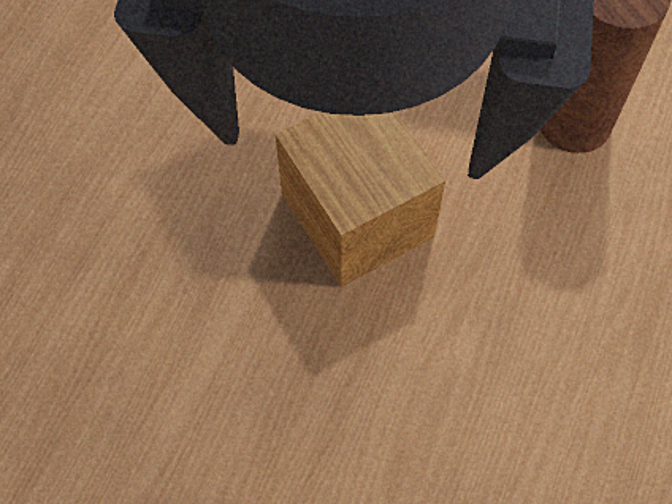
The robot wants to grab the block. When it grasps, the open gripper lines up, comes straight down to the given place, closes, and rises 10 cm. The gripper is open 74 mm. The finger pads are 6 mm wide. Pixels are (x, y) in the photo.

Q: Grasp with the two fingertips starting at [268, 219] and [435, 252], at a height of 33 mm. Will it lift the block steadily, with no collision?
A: No
